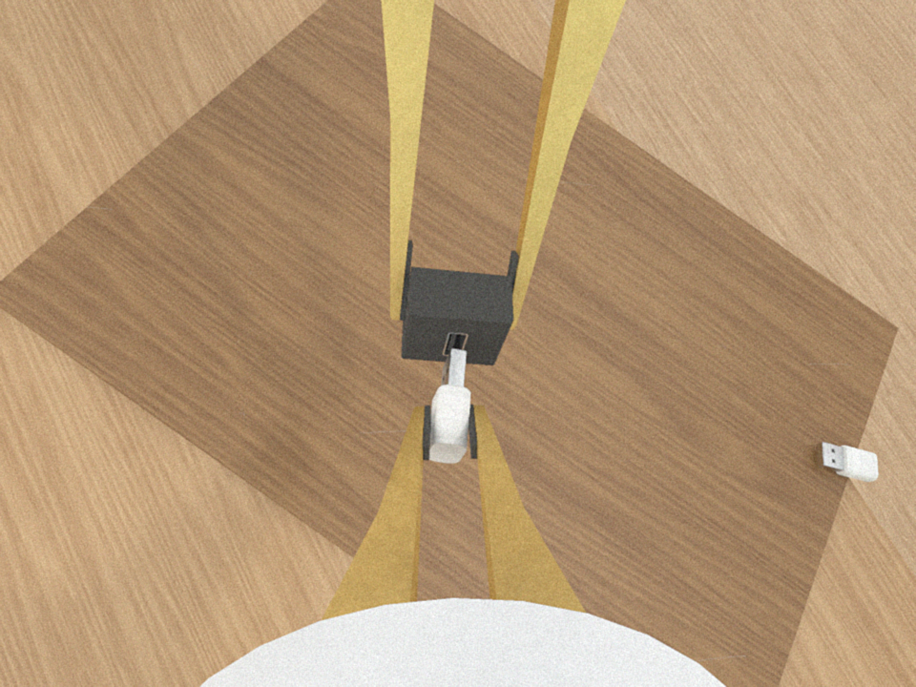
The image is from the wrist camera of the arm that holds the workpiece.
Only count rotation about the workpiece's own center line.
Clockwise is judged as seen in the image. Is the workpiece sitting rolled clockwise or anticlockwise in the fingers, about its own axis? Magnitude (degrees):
Clockwise, 13 degrees

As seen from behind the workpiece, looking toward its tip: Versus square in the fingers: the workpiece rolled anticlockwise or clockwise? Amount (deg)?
Clockwise, 13 degrees

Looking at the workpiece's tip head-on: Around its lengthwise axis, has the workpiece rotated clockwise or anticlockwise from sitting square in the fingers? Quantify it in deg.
Anticlockwise, 13 degrees

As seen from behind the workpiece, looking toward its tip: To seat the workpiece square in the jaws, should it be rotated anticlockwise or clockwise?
Anticlockwise
